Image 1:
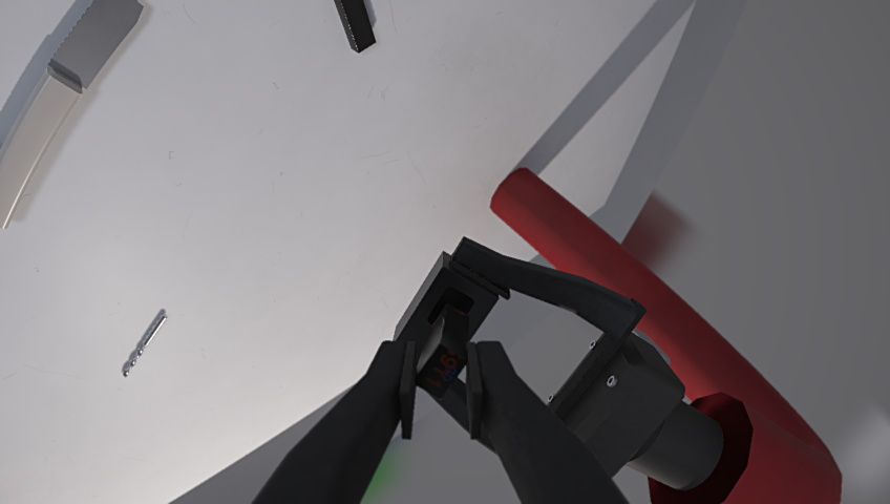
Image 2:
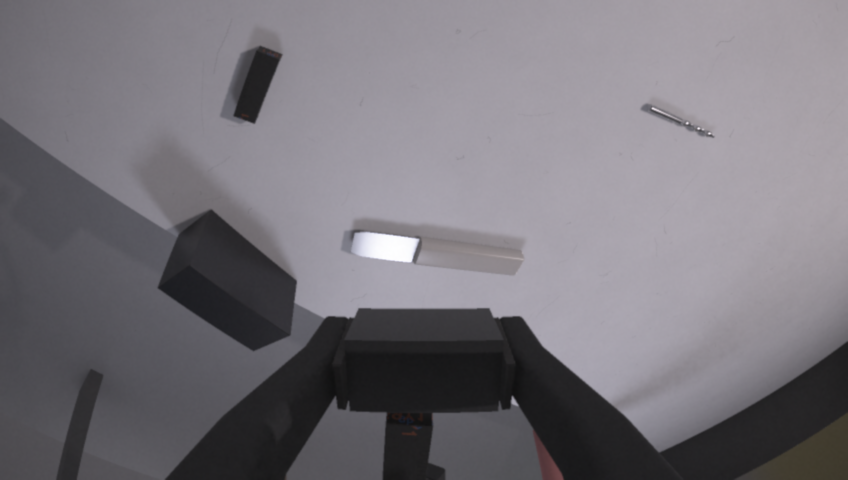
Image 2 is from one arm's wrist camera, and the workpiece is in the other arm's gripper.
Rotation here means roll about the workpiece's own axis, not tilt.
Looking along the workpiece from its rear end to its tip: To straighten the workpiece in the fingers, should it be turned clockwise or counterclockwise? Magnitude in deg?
Counterclockwise, 31.7°
